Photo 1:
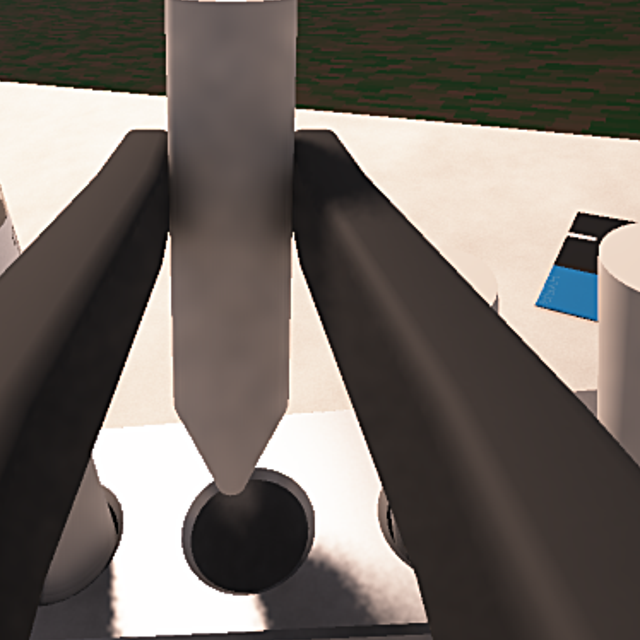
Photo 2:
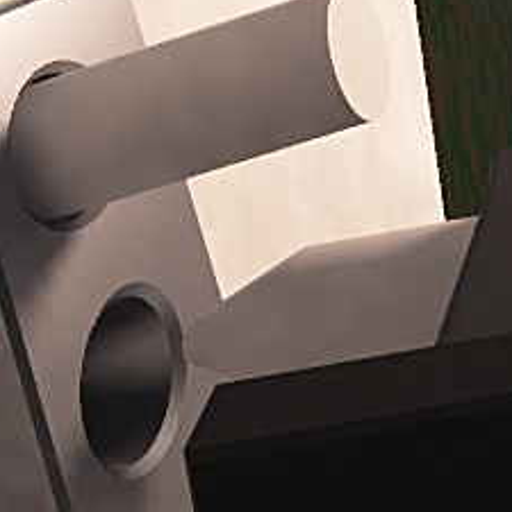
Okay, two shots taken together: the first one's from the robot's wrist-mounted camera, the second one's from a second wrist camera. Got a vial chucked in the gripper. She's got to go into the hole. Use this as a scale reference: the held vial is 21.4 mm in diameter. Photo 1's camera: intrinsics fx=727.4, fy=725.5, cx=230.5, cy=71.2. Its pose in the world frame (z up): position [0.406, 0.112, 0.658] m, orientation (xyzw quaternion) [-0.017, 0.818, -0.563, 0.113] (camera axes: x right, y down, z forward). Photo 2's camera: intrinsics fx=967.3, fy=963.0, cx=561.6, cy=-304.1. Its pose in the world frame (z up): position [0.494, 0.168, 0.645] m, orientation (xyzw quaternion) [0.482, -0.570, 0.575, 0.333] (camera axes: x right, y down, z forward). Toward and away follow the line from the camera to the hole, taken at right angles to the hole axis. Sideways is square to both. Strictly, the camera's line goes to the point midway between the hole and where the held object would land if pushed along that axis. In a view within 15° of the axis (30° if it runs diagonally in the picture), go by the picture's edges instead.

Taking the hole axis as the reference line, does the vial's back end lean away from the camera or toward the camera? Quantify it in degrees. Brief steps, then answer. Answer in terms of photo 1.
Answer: If it were straight, the vial would be seen about 41° from end-on
It's seen about 47° from end-on
Its back end leans 47 - 41 = 6° away from the camera, so its tip points toward the camera
Final answer: 6° away
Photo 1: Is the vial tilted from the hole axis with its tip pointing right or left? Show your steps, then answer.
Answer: Tip at [231, 484]
50 mm back along its center line: [231, 246]
If it were straight, that would be at [182, 268]
The difference has a component of 53.3 px right
At about 5.81 px/mm, that's 53.3 / 5.81 = 9.2 mm
Its back end leans asin(9.2 / 50) = 11° that way, so its tip points left
Final answer: Left
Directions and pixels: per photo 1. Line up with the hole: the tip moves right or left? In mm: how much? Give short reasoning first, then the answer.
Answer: Tip at [231, 484], hole at [247, 525]
Gap along the axis ≈ 9.0 mm
Pushed straight in, it lands at [238, 517]
Its miss has a component of 7.3 px left
Scale that way ≈ 5.17 px/mm
Offset = 7.3 / 5.17 = 1.4 mm
Final answer: 1.4 mm right
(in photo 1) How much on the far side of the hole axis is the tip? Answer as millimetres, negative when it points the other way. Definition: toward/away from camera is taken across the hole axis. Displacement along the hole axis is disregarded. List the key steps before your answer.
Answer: Photo 1: tip at [231, 484], hole at [247, 525]
Photo 2: tip at [189, 342], hole at [136, 375]
Let g be the gap along the axis, d the offset away from photo 1's camera, and s the offset to the right in photo 1
s ≈ -1.4 mm
In photo 1 it looks 7.3 mm out along the axis: 0.62 g + 0.78 d + 0.01 s = 7.3
In photo 2 it looks -2.5 mm across the axis (down is positive): -0.63 d + 0.78 s = -2.5
Solving: g = 9.0 mm, d = 2.2 mm
Final answer: +2.2
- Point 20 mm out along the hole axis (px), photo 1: [230, 448]
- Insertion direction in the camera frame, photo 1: [0.17, 0.93, 0.34]
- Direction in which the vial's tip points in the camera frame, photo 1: [0.00, 0.97, 0.23]
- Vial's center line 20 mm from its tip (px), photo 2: [311, 320]
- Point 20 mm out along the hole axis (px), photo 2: [249, 343]
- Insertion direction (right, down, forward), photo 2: [-0.94, 0.33, 0.12]
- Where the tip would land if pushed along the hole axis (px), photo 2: [139, 356]
